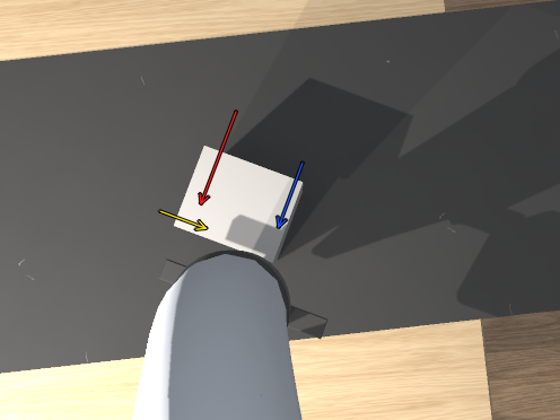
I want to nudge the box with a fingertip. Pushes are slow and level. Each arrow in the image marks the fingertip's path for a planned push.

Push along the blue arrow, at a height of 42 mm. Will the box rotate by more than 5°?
Yes
